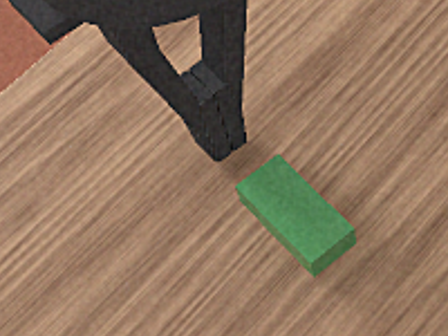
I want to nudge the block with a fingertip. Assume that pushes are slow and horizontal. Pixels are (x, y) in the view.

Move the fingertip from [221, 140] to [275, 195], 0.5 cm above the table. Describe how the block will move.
It slides along with almost no turn.
